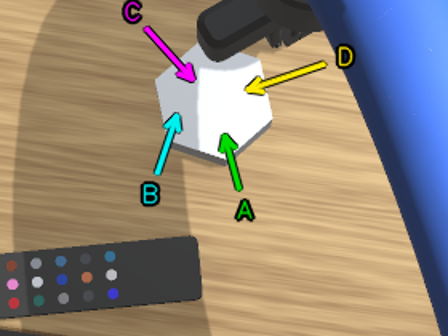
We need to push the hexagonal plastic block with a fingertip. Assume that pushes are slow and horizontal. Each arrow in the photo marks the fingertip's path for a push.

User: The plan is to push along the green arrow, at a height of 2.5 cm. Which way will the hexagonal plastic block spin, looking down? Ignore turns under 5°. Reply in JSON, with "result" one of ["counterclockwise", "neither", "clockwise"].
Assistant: {"result": "neither"}
